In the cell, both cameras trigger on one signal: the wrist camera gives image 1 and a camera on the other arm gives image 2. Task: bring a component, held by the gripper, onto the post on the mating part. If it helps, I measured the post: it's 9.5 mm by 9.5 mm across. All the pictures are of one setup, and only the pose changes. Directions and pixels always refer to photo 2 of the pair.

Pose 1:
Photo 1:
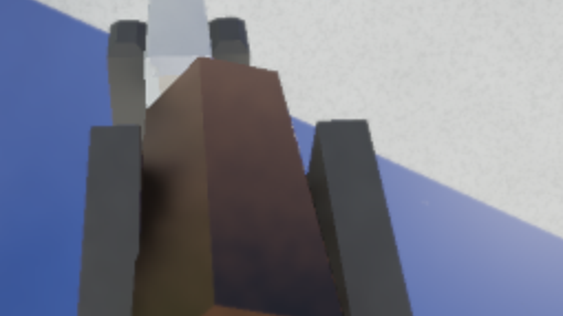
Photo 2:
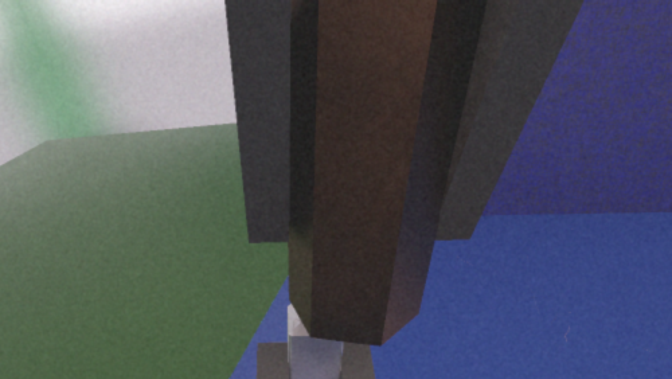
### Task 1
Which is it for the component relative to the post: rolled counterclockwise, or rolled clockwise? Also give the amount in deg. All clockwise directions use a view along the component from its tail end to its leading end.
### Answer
17° counterclockwise
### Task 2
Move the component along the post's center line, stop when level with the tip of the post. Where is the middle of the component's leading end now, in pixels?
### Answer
(350, 320)
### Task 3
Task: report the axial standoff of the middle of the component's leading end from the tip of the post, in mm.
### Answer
3

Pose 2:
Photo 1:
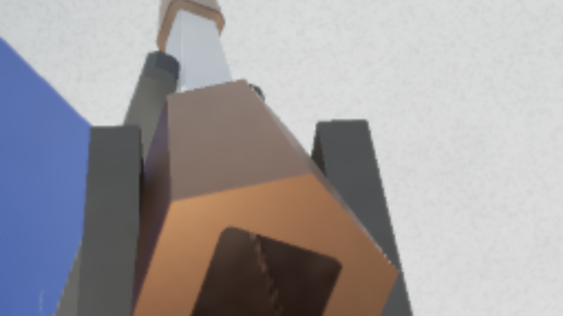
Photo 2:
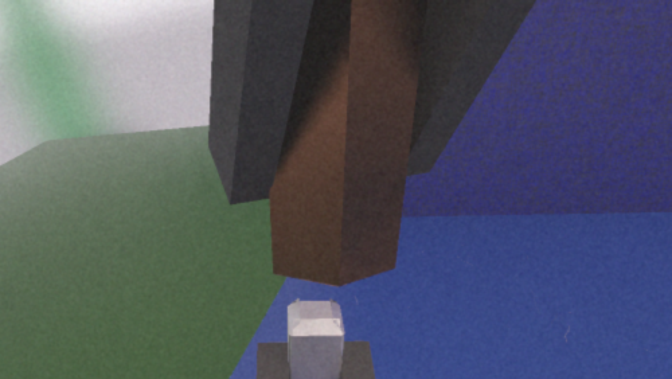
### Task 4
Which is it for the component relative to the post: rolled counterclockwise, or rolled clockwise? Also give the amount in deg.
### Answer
2° counterclockwise
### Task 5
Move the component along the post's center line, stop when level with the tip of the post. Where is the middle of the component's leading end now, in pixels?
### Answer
(327, 309)
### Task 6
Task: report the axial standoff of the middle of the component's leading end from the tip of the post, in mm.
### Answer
10

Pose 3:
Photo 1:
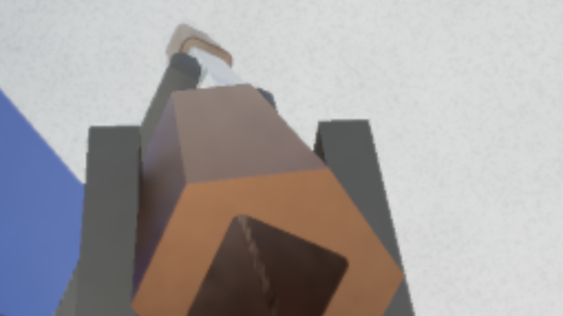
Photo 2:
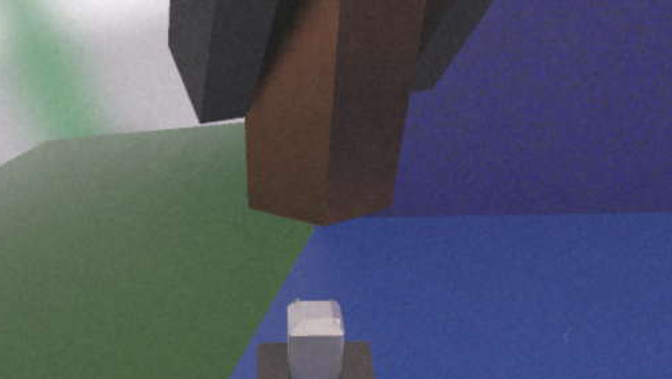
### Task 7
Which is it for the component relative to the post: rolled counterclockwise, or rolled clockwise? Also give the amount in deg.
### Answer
1° counterclockwise
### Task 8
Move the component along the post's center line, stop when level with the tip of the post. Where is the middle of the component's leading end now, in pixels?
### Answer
(312, 321)
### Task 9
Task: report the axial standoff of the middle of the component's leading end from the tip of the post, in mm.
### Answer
21

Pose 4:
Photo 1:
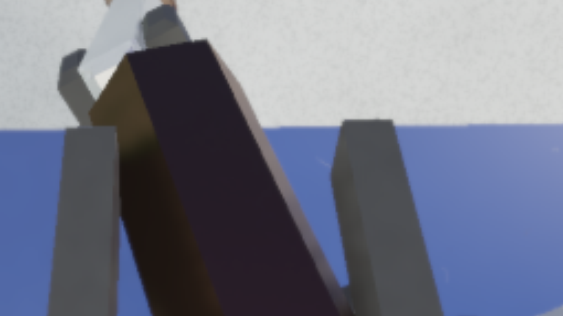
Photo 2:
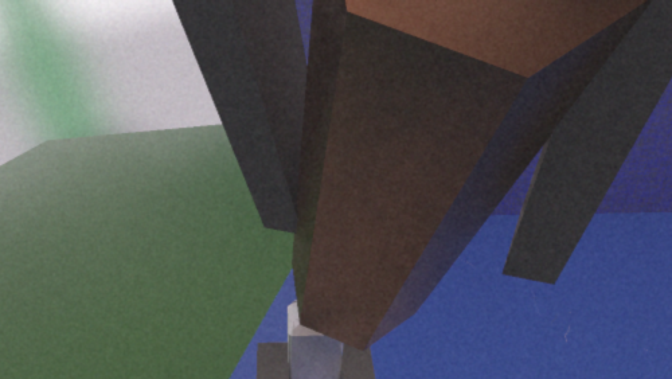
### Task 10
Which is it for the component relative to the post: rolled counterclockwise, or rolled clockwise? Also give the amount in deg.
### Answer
6° counterclockwise
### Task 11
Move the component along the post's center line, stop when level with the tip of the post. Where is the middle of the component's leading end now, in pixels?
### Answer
(349, 319)
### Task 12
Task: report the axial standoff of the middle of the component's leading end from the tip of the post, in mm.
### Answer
6

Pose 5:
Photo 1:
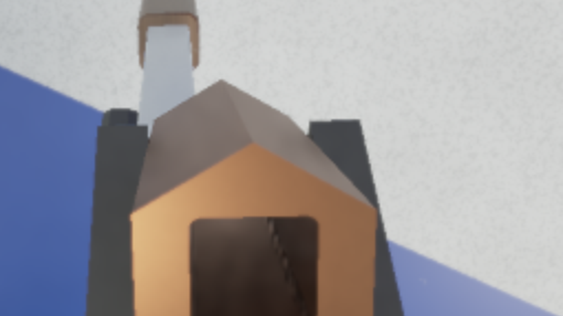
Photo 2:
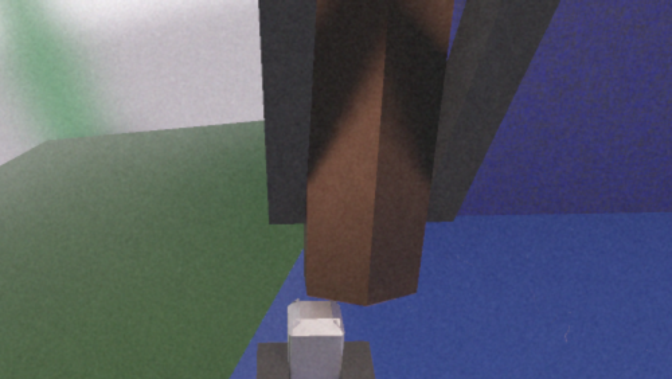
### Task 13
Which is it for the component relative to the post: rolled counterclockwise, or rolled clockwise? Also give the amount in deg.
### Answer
0°
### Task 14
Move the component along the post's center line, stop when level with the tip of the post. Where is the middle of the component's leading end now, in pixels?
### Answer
(356, 295)
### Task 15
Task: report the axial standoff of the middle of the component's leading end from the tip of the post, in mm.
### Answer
2

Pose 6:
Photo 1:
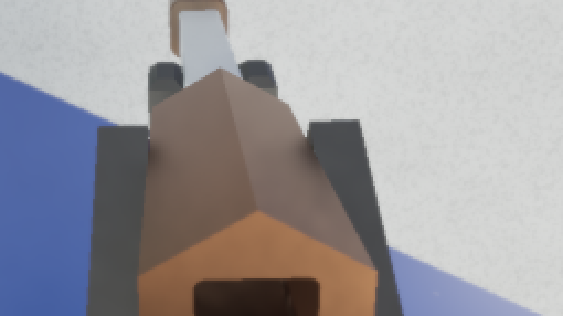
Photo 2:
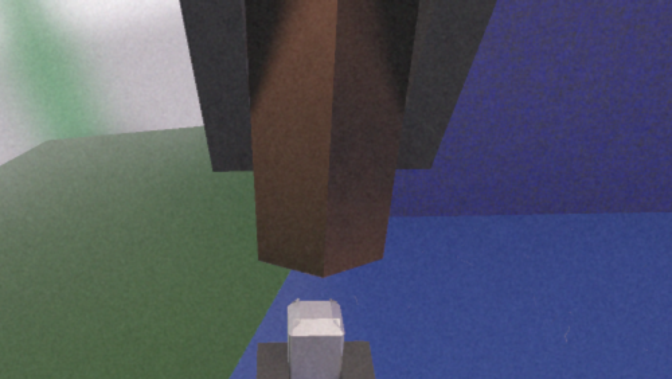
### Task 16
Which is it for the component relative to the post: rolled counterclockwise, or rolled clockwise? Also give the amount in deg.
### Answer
0°
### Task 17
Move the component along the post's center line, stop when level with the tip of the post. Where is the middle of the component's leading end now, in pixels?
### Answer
(315, 309)
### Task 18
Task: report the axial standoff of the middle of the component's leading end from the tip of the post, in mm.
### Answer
12
